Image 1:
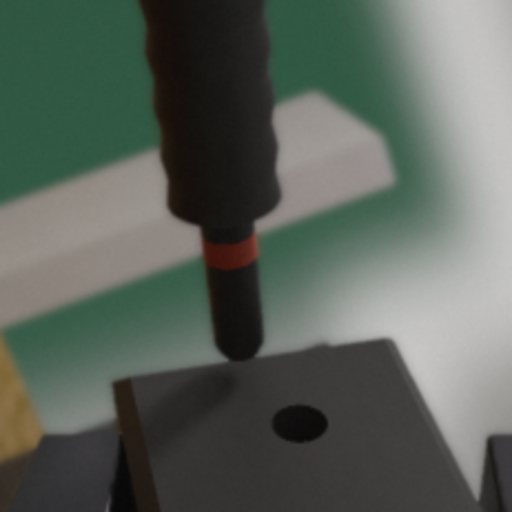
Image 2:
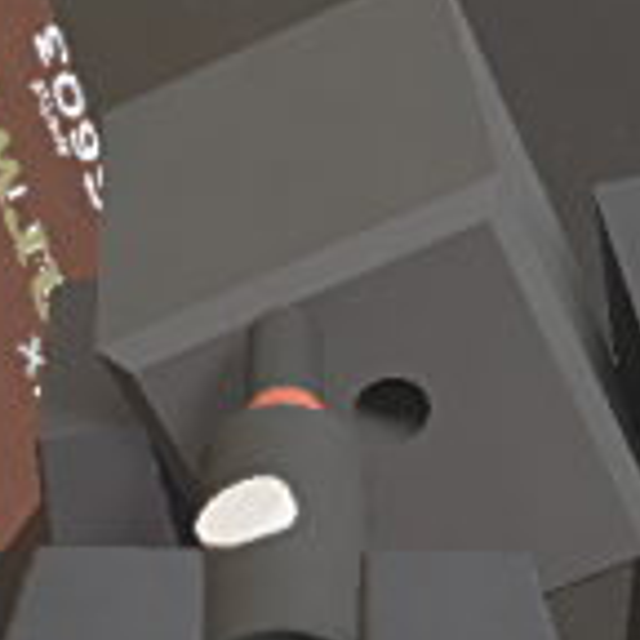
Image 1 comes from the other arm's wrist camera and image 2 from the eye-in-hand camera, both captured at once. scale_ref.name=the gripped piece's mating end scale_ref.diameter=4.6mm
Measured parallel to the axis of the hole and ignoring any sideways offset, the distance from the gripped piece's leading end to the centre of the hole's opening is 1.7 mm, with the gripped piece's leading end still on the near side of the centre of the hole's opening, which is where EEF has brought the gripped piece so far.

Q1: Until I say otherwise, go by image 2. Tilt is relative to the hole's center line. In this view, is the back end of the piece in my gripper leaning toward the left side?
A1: Yes
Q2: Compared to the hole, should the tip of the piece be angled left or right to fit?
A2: Left.
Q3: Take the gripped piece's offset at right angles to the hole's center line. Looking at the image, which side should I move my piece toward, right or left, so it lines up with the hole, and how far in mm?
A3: Right, 6 mm
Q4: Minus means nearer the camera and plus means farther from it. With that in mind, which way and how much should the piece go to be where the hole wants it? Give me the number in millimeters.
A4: +8 mm
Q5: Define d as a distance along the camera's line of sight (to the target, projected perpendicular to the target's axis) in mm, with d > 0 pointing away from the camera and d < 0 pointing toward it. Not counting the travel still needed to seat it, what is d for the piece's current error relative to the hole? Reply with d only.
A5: -8
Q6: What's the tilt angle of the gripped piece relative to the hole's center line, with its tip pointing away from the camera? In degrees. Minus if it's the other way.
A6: 1
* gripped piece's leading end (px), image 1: [240, 348]
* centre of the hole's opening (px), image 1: [299, 423]
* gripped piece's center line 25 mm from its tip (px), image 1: [212, 86]
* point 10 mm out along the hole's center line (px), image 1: [300, 330]
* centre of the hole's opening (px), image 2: [391, 410]
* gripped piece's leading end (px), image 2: [285, 332]
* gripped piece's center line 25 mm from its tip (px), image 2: [282, 581]
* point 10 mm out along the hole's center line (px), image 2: [407, 502]
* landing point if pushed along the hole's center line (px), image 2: [283, 318]
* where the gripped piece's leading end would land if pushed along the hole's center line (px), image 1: [240, 363]
